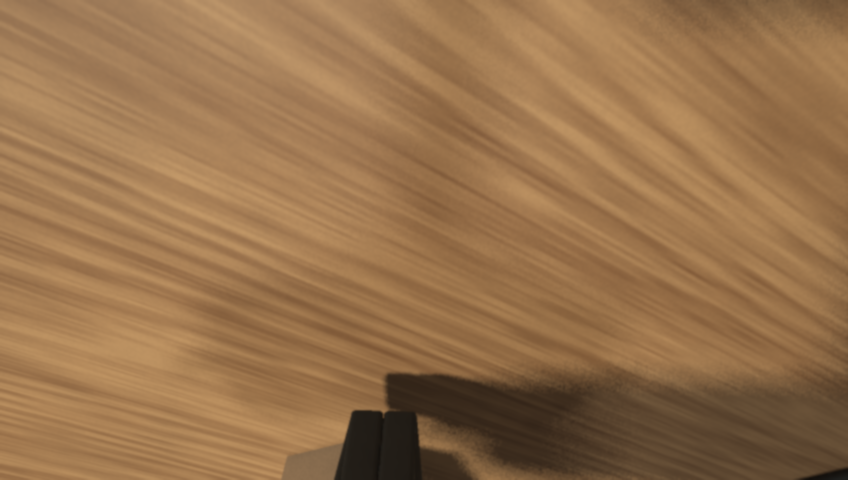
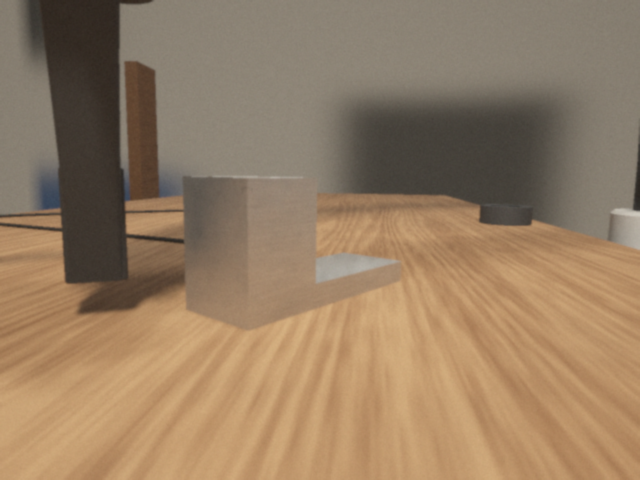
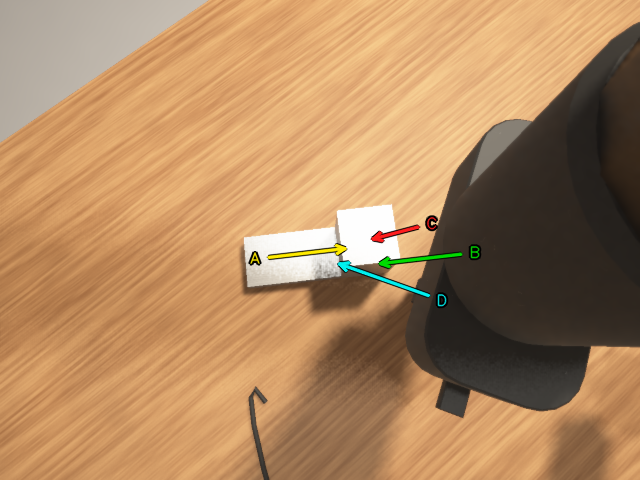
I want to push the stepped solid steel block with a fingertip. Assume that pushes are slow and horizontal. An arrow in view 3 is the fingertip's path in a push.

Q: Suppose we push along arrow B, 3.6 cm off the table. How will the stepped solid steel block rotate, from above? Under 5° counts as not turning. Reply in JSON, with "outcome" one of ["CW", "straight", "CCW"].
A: {"outcome": "CW"}
